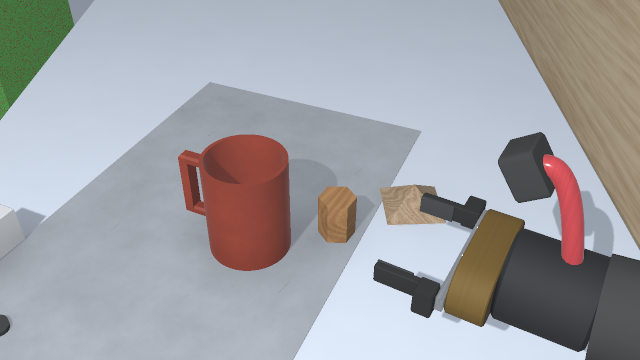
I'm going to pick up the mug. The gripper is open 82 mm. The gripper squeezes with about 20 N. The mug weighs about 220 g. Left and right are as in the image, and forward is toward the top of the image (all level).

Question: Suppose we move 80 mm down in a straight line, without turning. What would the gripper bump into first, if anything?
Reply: The table
